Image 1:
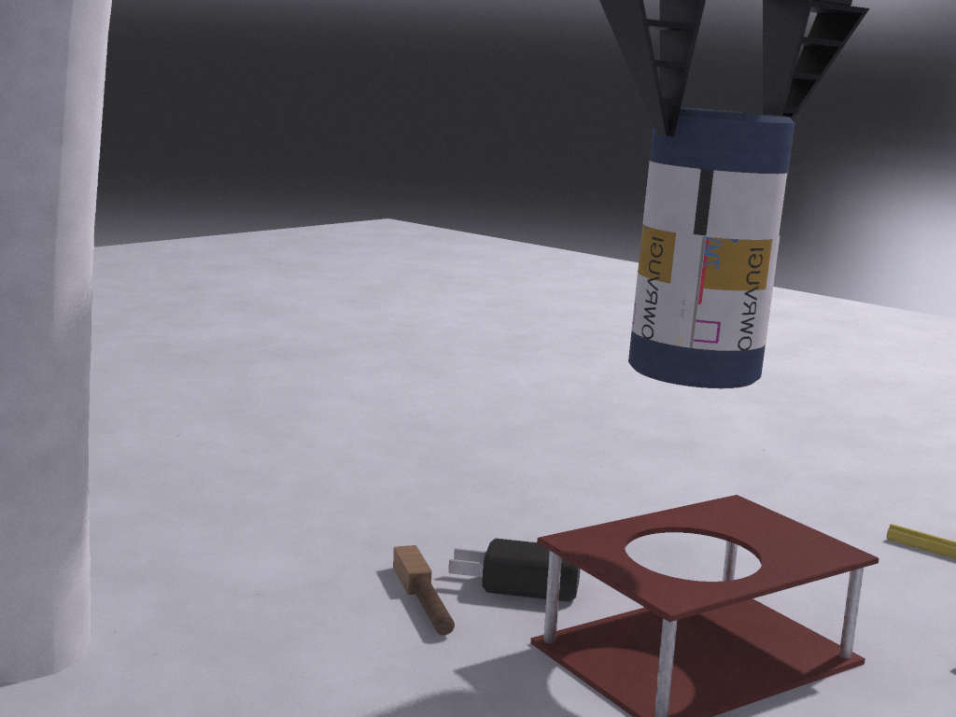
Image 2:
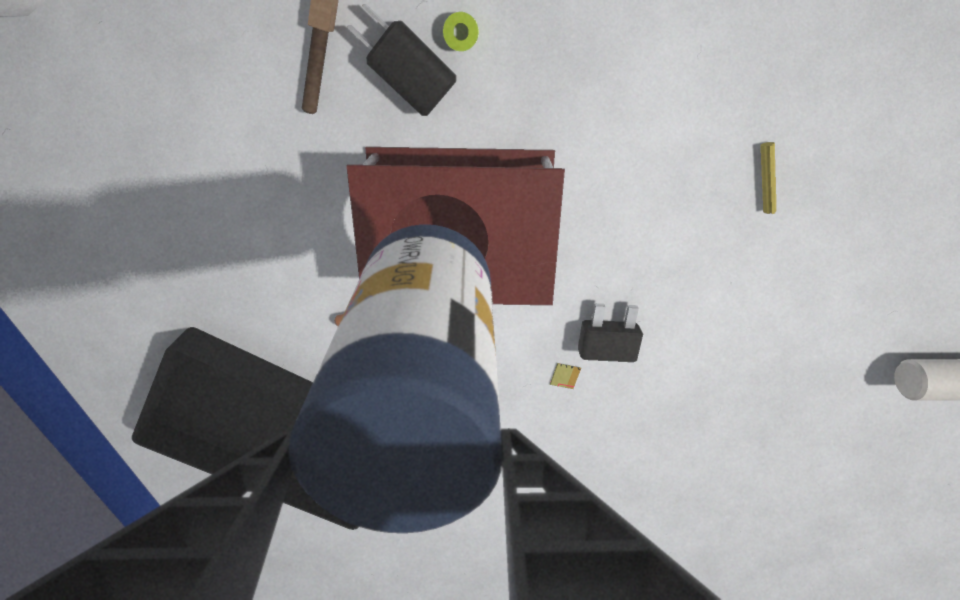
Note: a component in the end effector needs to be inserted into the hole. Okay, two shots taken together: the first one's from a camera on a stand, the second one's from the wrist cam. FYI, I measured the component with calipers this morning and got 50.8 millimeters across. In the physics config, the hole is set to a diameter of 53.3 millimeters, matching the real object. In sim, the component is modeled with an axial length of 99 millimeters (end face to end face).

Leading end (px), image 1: (693, 372)
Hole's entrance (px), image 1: (692, 552)
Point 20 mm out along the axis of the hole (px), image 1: (697, 504)
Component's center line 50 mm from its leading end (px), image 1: (708, 244)
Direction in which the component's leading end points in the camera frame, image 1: [-0.07, 0.97, 0.23]
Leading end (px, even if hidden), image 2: (428, 281)
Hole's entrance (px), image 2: (439, 242)
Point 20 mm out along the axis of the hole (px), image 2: (435, 257)
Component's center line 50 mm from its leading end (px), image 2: (416, 350)
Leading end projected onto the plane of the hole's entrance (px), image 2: (442, 223)
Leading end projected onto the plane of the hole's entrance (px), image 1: (677, 541)

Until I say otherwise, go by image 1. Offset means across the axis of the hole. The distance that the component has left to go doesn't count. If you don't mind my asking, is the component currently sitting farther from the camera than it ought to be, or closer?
farther

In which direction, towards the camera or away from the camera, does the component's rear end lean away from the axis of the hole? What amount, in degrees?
Away, 1°

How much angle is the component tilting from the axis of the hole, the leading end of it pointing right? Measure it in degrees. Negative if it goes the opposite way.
-1

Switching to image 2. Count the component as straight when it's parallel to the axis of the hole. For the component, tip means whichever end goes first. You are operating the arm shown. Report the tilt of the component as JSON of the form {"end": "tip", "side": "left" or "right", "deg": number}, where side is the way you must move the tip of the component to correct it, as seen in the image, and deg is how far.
{"end": "tip", "side": "right", "deg": 2}

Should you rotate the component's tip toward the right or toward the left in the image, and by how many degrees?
Toward the right, 2°
